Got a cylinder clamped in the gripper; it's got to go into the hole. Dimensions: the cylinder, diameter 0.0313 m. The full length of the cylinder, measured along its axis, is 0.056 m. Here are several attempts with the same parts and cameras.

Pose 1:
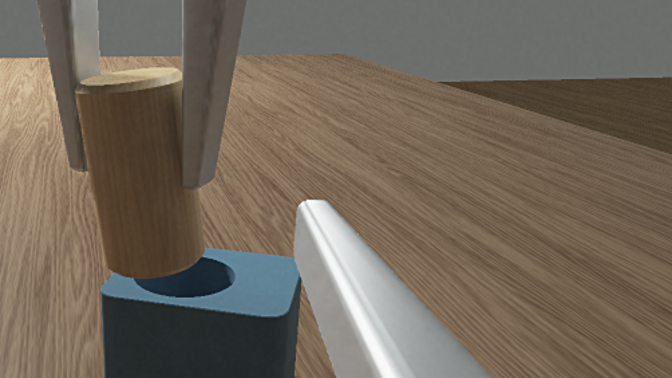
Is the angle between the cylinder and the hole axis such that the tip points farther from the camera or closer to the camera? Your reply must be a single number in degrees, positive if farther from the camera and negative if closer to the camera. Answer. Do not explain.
-1
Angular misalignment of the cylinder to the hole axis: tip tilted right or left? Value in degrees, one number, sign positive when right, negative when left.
+7
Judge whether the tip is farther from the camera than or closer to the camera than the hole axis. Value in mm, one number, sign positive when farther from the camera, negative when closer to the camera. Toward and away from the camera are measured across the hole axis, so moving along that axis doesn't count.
-18
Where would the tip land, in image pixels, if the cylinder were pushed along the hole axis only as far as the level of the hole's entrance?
x=156, y=298
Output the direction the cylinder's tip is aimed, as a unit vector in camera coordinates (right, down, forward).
[0.12, 0.92, 0.36]

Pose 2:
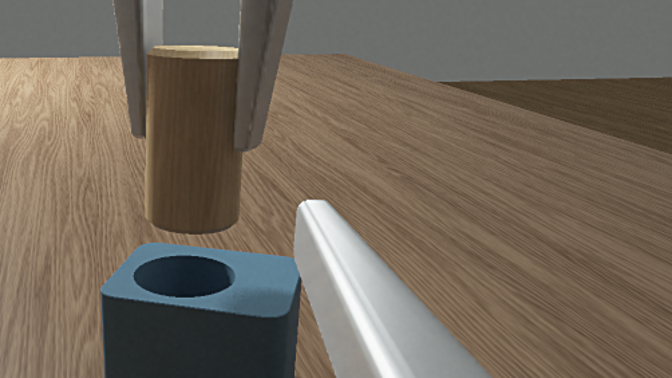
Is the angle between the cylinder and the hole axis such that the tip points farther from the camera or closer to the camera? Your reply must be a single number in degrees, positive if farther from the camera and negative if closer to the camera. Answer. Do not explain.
-3
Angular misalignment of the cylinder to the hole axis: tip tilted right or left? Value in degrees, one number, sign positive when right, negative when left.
-1
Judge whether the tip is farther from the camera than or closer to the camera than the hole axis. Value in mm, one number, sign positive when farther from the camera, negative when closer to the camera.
+4
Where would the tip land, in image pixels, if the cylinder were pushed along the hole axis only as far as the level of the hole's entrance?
x=191, y=270
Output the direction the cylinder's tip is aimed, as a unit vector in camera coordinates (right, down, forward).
[-0.03, 0.94, 0.33]

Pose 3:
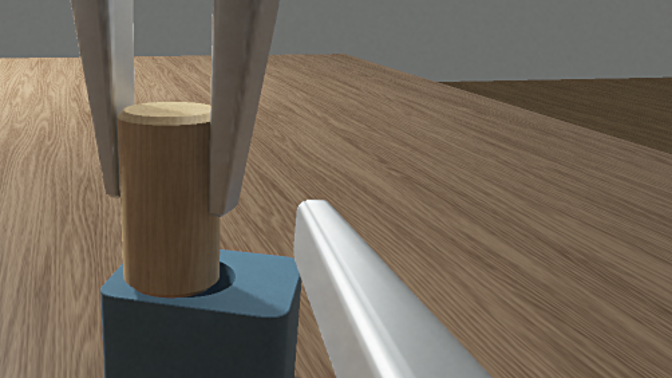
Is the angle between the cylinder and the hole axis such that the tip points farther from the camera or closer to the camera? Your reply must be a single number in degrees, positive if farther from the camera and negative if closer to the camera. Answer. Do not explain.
-1
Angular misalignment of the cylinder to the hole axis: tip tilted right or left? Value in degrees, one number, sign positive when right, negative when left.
+1
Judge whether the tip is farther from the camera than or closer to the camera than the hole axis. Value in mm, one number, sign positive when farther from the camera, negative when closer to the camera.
-8
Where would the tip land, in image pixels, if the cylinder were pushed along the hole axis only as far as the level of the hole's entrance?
x=171, y=284
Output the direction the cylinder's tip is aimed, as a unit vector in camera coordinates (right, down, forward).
[0.01, 0.94, 0.35]

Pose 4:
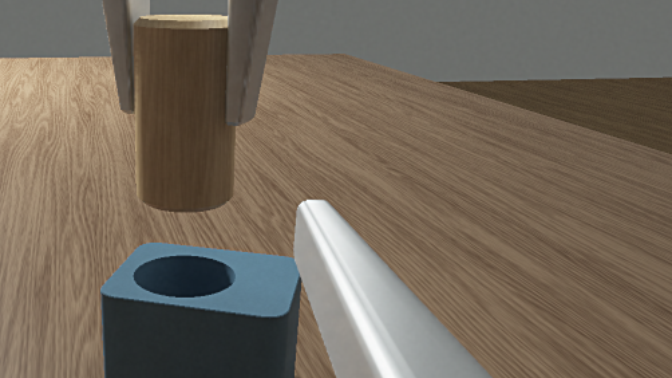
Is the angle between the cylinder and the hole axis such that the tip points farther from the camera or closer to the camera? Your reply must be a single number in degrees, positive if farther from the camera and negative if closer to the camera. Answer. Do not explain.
0
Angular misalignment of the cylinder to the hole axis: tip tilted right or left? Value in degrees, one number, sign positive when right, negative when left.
0
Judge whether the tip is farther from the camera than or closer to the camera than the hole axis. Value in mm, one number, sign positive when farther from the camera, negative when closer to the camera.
0
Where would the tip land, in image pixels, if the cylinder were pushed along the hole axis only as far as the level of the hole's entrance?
x=184, y=275
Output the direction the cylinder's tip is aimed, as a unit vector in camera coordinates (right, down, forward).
[0.00, 0.93, 0.37]

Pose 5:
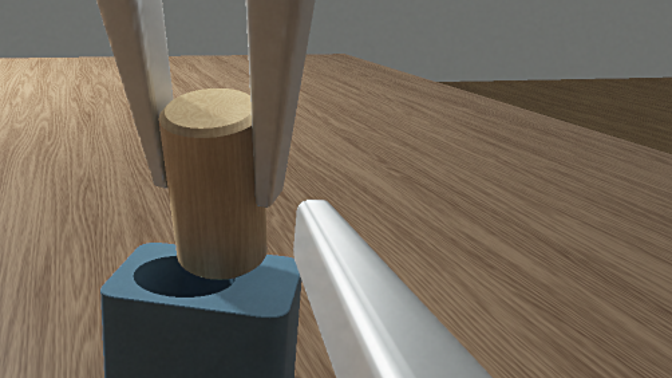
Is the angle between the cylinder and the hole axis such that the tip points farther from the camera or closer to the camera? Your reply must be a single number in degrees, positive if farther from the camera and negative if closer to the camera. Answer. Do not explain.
+15
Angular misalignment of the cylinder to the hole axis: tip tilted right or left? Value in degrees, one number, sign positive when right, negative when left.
+6
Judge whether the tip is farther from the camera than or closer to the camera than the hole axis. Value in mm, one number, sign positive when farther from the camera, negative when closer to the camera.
+9
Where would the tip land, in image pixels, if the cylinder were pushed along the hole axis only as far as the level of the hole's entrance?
x=222, y=265
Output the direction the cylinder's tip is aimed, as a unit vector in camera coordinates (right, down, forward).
[0.10, 0.80, 0.59]
